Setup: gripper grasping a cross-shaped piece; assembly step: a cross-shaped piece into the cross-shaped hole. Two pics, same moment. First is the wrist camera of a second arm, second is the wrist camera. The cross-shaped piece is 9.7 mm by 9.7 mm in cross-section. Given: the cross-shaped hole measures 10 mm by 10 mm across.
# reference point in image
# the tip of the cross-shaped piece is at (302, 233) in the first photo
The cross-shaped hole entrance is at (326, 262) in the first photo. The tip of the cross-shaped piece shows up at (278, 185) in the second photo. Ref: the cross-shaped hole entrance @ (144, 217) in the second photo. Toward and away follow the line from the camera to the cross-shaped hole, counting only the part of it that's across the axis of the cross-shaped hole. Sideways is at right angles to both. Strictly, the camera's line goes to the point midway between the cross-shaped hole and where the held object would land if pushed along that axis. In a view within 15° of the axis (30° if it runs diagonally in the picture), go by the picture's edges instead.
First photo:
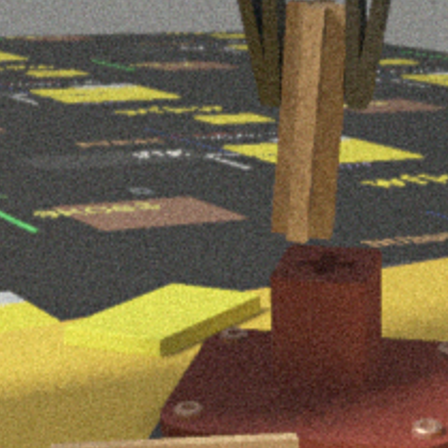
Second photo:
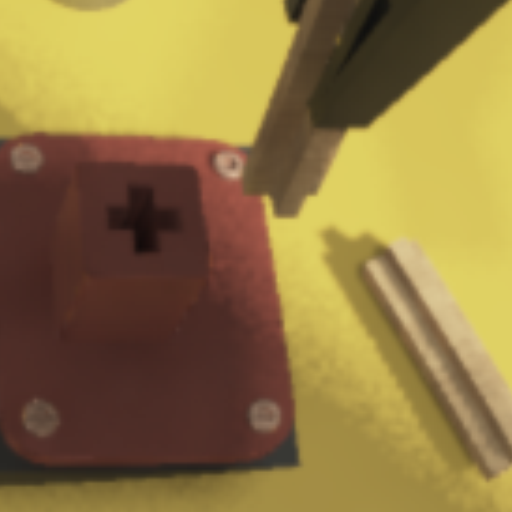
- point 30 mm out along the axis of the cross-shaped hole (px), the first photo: (323, 94)
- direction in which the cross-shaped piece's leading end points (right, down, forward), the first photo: [-0.08, 0.91, 0.41]
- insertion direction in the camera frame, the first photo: [0.01, 0.90, 0.44]
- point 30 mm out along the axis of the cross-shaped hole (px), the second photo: (208, 82)
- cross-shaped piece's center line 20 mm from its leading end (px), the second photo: (324, 79)
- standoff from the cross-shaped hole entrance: 10.8 mm
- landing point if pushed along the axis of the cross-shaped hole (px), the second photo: (251, 227)
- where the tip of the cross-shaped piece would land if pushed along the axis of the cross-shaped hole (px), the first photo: (303, 294)
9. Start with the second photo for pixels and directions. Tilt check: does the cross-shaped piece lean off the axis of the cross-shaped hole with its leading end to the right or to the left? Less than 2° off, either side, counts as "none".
right
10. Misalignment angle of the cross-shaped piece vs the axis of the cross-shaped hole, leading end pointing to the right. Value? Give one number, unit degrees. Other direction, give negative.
5
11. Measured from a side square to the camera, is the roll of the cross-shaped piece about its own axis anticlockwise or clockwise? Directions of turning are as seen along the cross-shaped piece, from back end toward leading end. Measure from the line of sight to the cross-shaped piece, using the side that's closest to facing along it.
anticlockwise
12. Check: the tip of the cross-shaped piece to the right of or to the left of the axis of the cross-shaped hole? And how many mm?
12.9 mm right
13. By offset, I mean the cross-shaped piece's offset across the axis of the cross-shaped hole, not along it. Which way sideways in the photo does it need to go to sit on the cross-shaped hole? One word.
left
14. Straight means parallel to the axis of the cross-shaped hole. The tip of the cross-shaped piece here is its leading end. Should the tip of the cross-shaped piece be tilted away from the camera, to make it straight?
Yes
